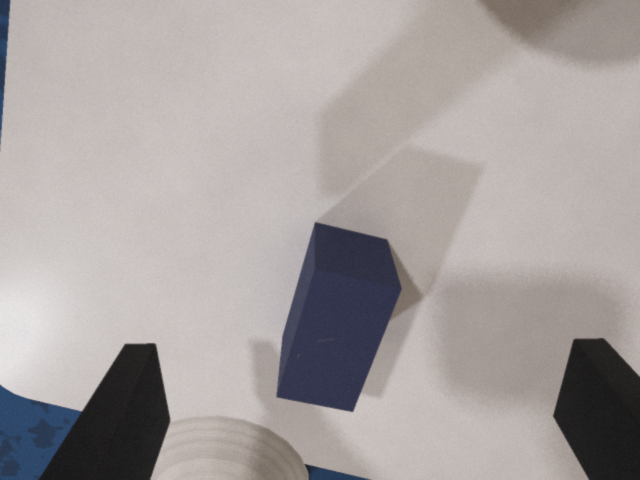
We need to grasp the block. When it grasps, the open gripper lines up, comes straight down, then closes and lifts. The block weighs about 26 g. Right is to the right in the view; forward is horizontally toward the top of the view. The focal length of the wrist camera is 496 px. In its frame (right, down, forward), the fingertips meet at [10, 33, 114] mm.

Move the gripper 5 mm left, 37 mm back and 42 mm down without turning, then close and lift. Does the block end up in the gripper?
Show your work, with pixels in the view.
Open fingertips: [198, 380] and [468, 377]
Their height above the table: 6 mm
Way in: clear.
The fingers overlap it by 23 mm from their tips.
They meet a corner or a slope.
That's too steep for friction to hold.
Answer: No
